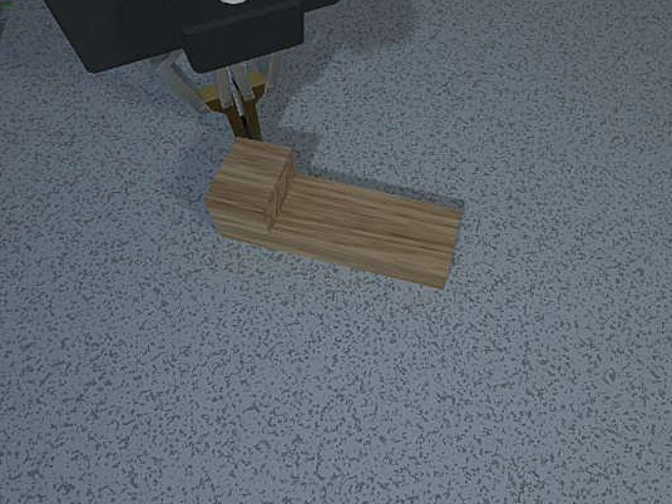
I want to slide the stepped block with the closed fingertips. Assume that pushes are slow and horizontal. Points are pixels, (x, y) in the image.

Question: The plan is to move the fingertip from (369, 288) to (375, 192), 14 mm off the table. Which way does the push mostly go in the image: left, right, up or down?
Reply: up

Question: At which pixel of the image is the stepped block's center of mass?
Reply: (319, 214)

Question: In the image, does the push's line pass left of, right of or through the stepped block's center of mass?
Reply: Right of it

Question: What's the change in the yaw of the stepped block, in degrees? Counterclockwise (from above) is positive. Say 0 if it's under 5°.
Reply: 40
